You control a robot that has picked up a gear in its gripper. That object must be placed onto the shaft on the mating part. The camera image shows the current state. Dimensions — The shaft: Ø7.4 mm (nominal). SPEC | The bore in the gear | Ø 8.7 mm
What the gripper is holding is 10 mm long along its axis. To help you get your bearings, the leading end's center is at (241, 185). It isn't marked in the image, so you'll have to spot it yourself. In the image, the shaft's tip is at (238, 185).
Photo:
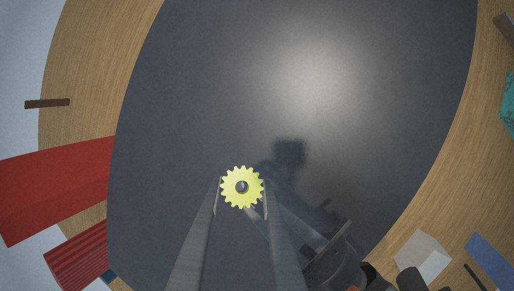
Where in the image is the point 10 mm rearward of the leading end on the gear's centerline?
(242, 187)
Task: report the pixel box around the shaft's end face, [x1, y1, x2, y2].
[233, 180, 244, 190]
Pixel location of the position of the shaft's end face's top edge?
(238, 180)
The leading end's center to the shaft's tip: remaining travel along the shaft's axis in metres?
Unclear from nearly end-on: probably 0.0040 to 0.0190 m. A look from the side would settle it.
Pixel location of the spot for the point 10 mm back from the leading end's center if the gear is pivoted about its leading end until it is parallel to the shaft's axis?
(241, 186)
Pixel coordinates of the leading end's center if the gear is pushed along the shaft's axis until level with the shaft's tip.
(241, 185)
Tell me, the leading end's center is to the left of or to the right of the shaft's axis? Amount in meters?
Right, 0.0018 m
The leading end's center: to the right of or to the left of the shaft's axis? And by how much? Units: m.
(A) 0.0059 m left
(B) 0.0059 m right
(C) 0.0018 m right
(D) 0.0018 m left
C
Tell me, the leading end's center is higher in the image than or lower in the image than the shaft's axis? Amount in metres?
Lower, 0.0001 m
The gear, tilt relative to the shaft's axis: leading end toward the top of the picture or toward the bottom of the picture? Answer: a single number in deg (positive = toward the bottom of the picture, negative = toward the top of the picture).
-5
